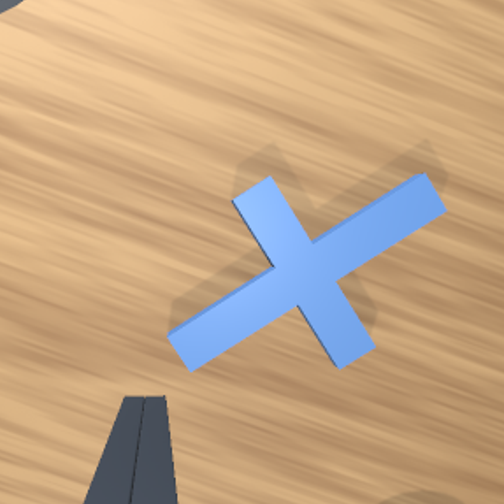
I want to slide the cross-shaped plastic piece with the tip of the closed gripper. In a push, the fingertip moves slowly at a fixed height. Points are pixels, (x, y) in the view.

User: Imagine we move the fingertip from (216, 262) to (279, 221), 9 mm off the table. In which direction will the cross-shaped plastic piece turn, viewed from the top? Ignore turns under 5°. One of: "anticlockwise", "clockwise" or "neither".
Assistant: clockwise
